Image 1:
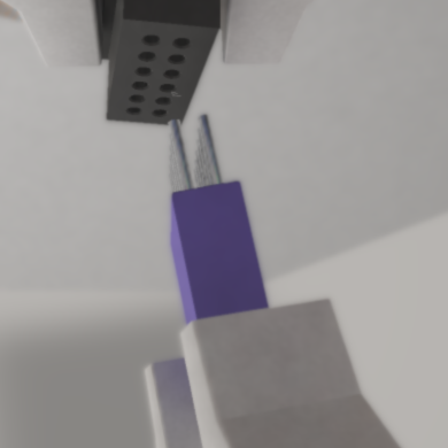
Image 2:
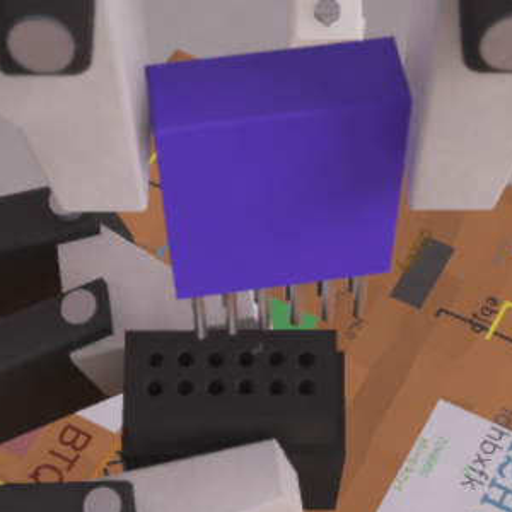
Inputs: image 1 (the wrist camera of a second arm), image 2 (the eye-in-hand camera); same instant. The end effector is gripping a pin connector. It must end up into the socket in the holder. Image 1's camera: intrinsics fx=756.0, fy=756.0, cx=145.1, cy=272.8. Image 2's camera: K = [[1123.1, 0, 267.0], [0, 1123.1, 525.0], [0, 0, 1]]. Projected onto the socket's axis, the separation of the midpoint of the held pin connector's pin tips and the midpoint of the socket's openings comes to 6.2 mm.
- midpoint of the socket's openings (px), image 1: [156, 80]
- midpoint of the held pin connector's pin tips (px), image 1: [186, 147]
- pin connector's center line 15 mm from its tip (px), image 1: [210, 258]
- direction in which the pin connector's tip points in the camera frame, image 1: [-0.18, -0.96, 0.22]
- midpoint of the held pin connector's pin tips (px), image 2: [277, 310]
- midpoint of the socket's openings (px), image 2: [230, 372]
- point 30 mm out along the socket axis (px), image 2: [216, 251]
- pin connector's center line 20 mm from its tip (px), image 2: [277, 183]
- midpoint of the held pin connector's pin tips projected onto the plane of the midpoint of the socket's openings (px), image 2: [277, 332]
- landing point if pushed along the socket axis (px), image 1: [187, 103]
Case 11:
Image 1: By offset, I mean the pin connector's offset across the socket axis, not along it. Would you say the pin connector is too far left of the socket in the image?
No
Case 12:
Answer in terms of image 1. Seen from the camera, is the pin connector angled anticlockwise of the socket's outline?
Yes
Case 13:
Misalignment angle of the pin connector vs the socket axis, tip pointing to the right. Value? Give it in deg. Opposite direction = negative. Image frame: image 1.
-12
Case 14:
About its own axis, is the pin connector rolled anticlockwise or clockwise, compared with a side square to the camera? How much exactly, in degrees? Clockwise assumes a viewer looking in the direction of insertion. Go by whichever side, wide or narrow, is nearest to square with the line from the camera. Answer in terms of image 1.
clockwise, 6°
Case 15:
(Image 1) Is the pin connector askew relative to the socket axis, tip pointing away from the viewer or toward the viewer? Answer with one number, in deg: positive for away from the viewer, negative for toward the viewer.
-2
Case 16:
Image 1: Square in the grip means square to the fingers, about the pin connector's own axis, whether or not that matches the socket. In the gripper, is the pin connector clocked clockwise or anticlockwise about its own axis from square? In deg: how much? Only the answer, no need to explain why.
anticlockwise, 9°
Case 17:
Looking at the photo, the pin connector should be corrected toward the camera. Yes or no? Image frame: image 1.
Yes
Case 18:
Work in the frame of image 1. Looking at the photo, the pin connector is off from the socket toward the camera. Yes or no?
No
